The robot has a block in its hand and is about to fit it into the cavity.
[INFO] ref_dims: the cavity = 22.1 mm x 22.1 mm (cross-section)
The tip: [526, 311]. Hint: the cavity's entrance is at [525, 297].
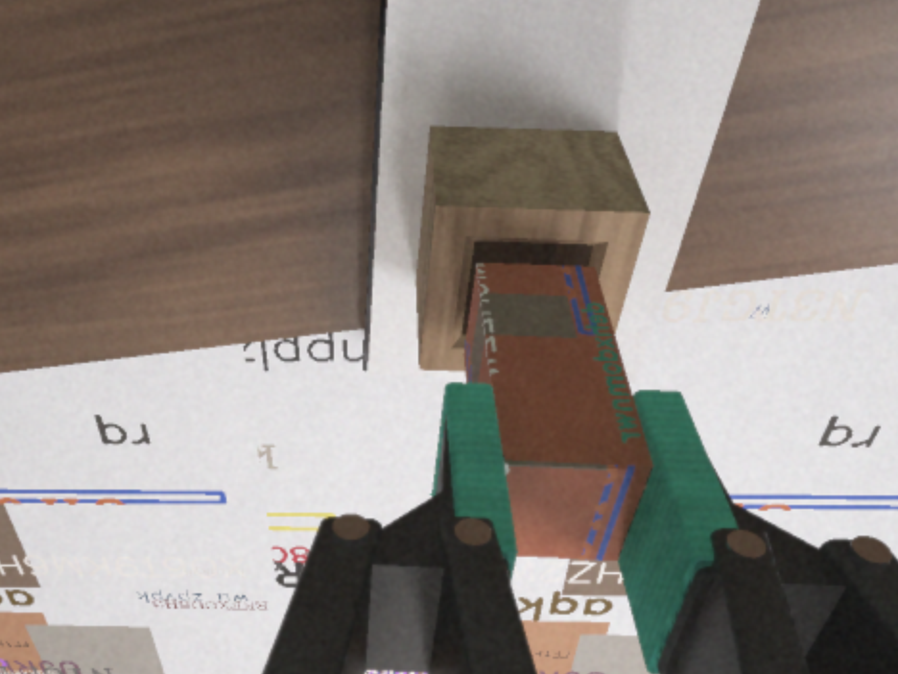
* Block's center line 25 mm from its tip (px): [541, 398]
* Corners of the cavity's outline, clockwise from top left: [475, 246], [595, 250], [571, 344], [461, 340]
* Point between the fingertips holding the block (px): [549, 446]
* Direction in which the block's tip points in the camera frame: [0.05, -0.69, 0.72]
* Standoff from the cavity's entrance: 4 mm
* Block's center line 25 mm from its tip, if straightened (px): [542, 398]
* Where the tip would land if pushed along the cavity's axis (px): [523, 298]

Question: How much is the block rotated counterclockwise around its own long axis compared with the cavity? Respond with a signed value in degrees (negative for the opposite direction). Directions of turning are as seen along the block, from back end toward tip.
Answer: 0

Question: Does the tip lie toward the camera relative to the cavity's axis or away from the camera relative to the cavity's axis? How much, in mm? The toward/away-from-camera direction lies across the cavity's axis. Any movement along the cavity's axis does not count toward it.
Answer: 0 mm
